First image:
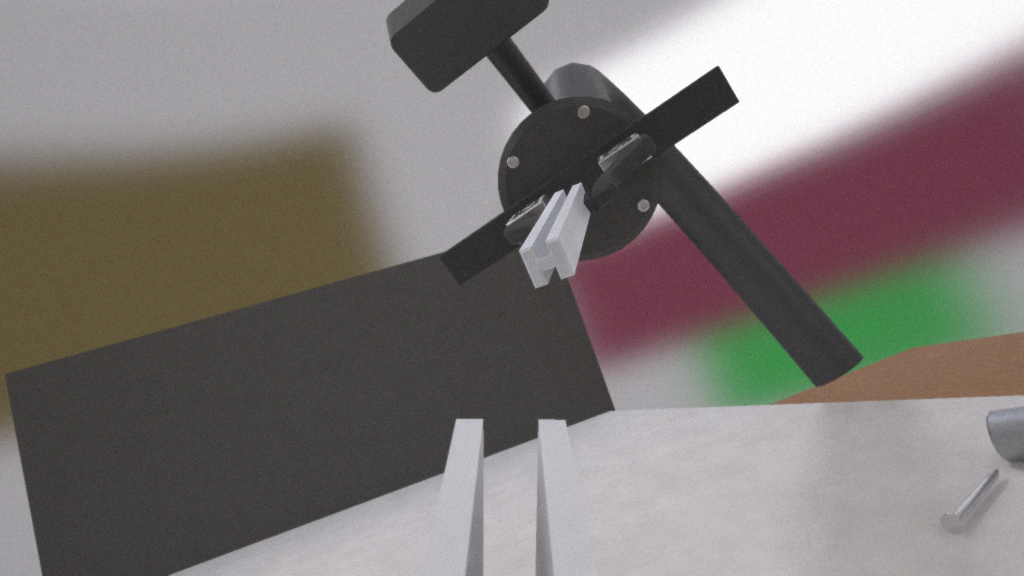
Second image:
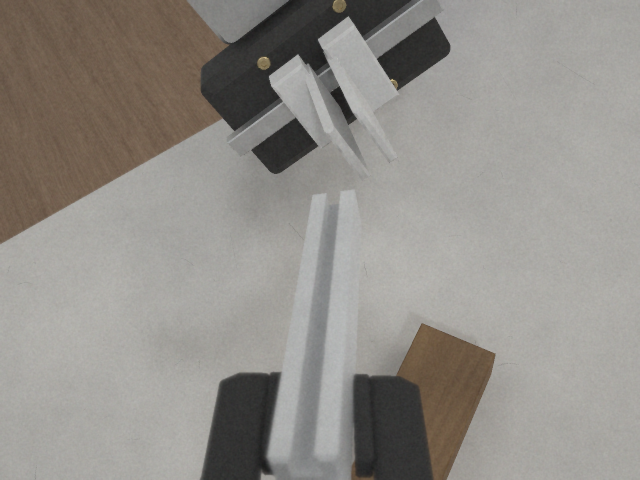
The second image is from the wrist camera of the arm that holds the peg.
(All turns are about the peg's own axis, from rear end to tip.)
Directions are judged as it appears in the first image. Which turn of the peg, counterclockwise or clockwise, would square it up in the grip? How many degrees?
12 degrees counterclockwise
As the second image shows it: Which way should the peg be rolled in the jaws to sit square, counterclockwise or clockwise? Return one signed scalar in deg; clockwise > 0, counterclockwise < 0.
12
